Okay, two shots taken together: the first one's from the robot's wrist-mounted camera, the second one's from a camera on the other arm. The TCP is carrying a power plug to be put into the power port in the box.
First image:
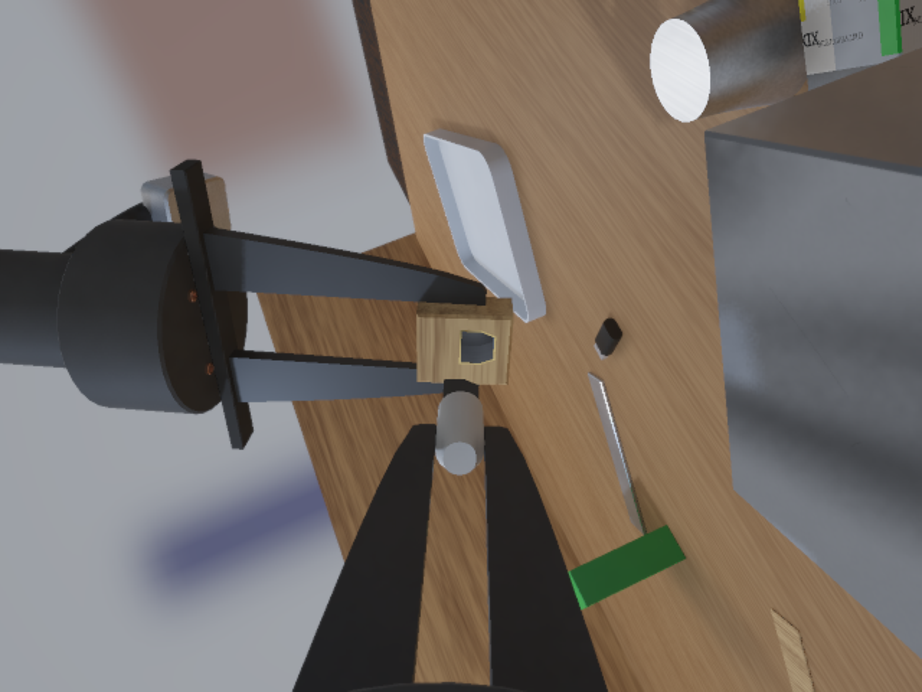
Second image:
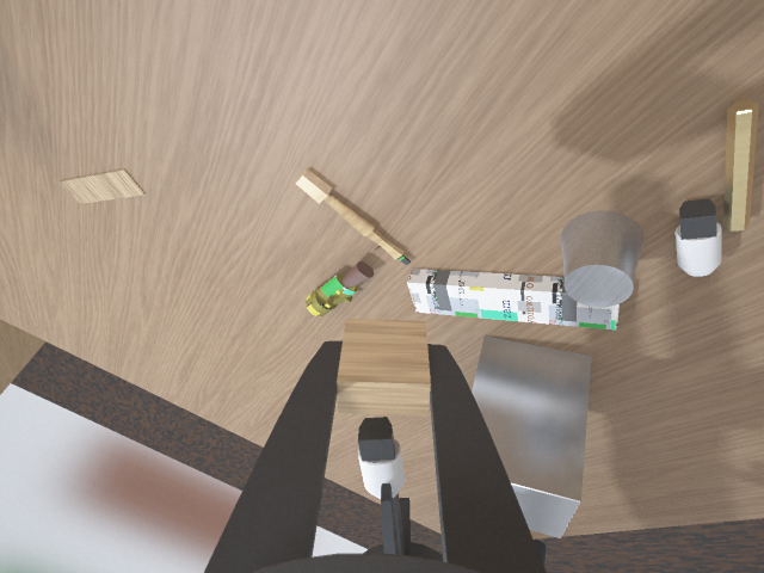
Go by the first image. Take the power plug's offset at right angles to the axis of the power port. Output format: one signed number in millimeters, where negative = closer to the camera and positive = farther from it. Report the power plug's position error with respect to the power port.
5

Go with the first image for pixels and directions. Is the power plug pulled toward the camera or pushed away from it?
pushed

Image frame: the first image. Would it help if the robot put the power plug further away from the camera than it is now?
No

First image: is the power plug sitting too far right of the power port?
no

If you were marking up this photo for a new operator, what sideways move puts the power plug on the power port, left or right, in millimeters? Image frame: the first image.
Right, 6 mm

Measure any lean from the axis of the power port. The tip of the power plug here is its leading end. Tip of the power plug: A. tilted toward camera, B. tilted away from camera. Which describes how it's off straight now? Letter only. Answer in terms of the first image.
B

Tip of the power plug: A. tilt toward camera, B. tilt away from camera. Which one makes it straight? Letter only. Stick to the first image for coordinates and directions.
A

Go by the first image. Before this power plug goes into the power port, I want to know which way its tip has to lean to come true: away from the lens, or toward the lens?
Toward the lens
